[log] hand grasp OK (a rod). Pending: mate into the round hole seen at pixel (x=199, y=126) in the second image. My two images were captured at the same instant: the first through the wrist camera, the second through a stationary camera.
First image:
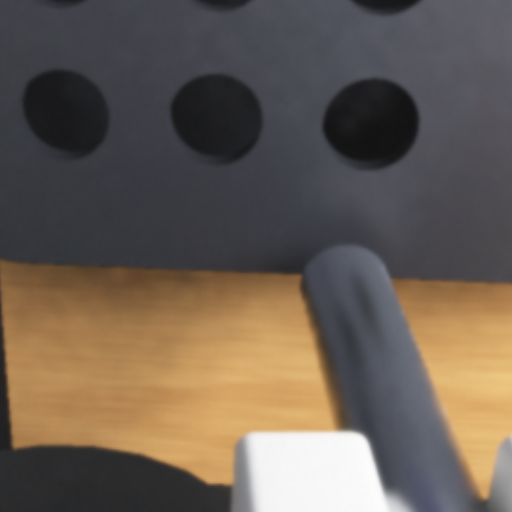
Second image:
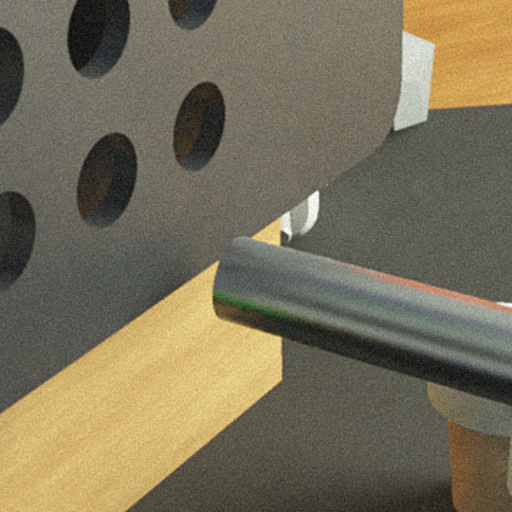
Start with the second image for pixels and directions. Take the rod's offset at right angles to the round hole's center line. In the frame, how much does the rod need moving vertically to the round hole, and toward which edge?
20 mm, toward the top edge

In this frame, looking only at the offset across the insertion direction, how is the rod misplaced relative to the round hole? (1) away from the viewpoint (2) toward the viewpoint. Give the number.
1

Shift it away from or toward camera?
Toward

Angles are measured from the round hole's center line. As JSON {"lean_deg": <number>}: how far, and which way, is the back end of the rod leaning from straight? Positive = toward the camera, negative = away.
{"lean_deg": -5}
